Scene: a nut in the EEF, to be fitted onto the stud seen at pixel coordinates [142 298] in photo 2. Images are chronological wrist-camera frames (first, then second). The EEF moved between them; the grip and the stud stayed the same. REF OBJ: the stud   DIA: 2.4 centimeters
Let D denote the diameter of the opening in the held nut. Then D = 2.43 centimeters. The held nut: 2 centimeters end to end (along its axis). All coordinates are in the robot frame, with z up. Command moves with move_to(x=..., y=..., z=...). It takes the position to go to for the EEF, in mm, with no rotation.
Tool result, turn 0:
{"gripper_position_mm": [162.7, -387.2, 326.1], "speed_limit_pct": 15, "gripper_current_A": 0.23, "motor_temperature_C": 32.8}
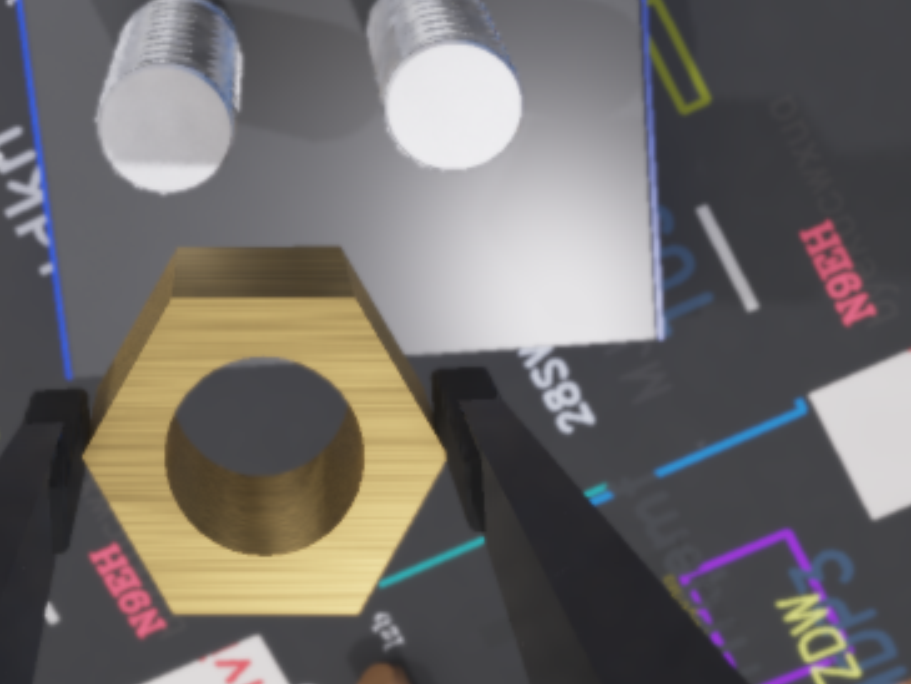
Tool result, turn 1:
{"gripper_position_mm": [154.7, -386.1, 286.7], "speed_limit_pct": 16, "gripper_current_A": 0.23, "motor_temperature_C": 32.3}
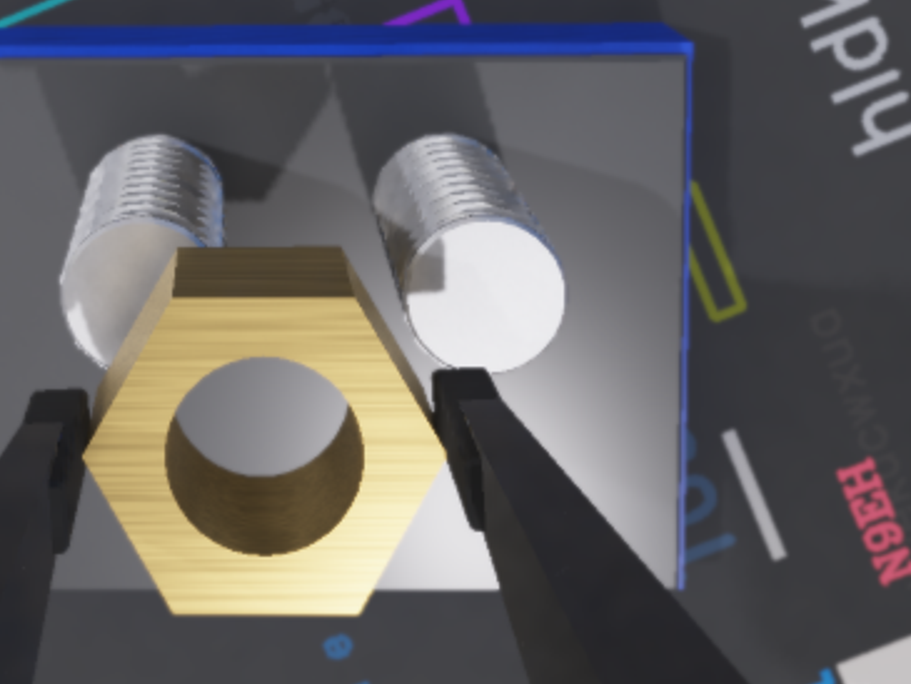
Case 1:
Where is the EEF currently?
[154.7, -386.1, 286.7]

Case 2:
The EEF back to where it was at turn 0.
move_to(x=162.7, y=-387.2, z=326.1)

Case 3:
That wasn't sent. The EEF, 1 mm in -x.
move_to(x=153.7, y=-386.1, z=286.7)
